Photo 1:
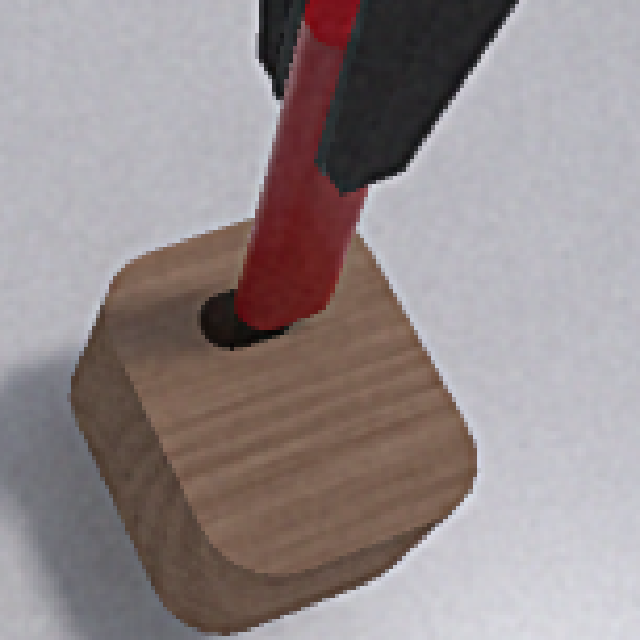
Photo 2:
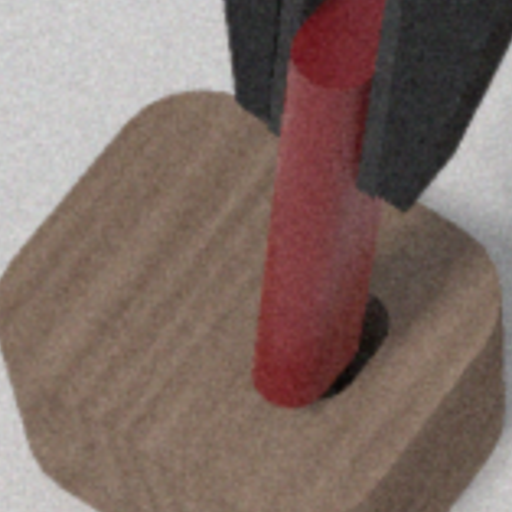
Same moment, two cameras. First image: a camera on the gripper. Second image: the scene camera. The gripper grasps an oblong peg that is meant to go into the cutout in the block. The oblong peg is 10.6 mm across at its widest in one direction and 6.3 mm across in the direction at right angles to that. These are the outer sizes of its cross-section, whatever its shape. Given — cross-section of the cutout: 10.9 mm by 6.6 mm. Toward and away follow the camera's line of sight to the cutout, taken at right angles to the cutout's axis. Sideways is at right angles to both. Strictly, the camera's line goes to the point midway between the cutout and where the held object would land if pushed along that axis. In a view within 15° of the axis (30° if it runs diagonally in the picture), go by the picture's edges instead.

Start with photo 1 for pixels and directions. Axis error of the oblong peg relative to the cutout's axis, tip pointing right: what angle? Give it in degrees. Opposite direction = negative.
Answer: +7
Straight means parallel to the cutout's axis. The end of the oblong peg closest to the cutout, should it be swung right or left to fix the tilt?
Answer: It should be swung left.
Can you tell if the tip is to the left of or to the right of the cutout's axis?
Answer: Right
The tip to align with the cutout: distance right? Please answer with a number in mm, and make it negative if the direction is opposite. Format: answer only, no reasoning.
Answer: -2.2
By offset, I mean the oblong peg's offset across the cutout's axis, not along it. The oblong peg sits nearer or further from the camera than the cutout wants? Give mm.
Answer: Further, 2.5 mm.
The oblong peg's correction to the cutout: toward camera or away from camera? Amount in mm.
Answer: Toward camera, 2.5 mm.
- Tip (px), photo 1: (283, 296)
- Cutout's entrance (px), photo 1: (247, 315)
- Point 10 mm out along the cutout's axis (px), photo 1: (271, 273)
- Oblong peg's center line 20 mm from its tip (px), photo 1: (313, 196)
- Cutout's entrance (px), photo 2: (334, 343)
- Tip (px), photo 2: (305, 355)
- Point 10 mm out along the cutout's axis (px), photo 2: (328, 288)
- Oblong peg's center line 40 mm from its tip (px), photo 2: (343, 99)
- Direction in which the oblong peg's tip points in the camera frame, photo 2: [-0.15, 0.50, 0.85]
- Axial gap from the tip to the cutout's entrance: 3.0 mm
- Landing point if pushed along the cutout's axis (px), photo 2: (308, 371)
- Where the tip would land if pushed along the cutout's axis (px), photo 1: (276, 308)
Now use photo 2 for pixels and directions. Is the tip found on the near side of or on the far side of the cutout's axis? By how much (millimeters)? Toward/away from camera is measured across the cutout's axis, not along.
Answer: Near side, 2.2 mm
